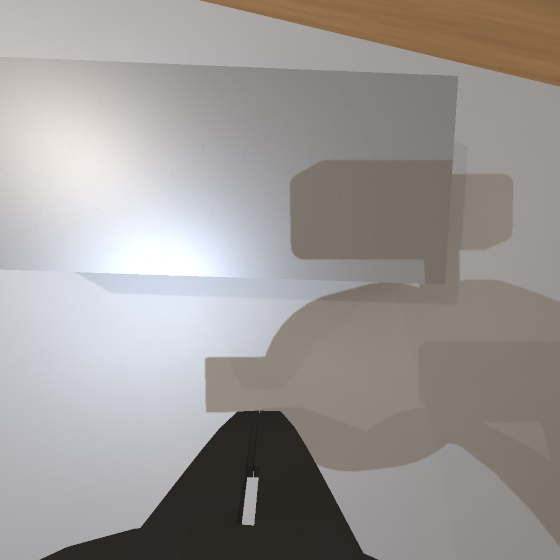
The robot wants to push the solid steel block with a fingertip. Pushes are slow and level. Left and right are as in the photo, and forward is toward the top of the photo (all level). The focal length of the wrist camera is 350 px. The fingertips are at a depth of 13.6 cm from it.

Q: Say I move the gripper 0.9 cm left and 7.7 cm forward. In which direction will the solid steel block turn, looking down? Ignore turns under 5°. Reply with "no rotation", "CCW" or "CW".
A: no rotation
